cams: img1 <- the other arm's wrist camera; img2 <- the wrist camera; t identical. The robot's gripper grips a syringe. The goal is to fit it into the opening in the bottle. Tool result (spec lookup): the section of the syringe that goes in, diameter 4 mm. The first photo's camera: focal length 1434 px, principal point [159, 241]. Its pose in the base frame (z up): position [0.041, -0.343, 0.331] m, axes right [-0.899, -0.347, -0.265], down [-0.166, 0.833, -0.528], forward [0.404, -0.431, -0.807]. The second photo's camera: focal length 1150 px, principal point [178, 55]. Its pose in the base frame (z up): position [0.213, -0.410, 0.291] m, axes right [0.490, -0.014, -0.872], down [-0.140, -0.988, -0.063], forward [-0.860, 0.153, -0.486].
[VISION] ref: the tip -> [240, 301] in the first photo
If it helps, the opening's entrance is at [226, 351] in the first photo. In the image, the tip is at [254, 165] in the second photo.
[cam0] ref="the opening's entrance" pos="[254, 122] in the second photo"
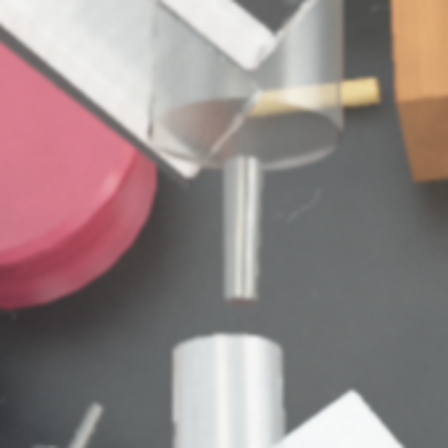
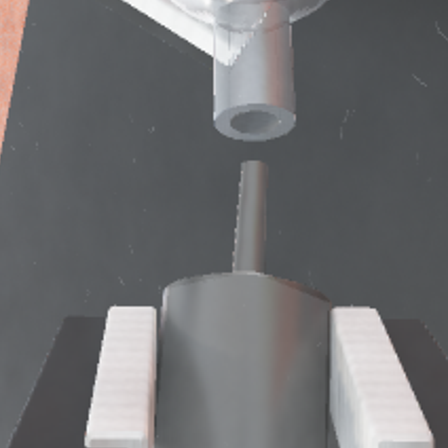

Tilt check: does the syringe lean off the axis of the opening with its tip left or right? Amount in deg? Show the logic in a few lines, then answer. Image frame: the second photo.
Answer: Tip at [254, 165]
30 mm back along its center line: [241, 406]
If it were straight, that would be at [261, 405]
The difference has a component of 20.0 px left
At about 8.79 px/mm, that's 20.0 / 8.79 = 2.3 mm
Its rear end leans asin(2.3 / 30) = 4° that way, so its tip points right
So: 4° right
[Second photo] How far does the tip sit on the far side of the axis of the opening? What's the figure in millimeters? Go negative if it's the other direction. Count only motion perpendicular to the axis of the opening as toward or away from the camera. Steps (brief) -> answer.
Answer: The second photo: tip at [254, 165], opening at [254, 122]
The first photo: tip at [240, 301], opening at [226, 351]
Let g be the gap along the axis, d the offset away from the second photo's camera, and s the offset to the right in the second photo
s ≈ -0.2 mm
In the second photo it looks 5.4 mm out along the axis: 0.89 g + 0.46 d = 5.4
In the first photo it looks 1.5 mm across the axis (right is positive): 0.95 d - 0.32 s = 1.5
Solving: g = 5.3 mm, d = 1.5 mm
So: 1.5
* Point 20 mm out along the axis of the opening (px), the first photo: [221, 165]
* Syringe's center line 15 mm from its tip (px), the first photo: [243, 159]
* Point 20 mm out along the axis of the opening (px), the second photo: [258, 272]
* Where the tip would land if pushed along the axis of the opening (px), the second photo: [253, 128]
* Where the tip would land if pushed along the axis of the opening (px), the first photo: [241, 352]
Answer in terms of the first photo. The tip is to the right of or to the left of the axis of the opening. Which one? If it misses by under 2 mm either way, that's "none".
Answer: none
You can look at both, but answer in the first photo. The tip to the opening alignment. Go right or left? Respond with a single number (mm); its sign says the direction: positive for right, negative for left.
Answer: -1.5
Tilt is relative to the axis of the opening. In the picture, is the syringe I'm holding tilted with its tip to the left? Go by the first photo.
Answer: Yes
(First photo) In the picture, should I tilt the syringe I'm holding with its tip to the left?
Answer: No
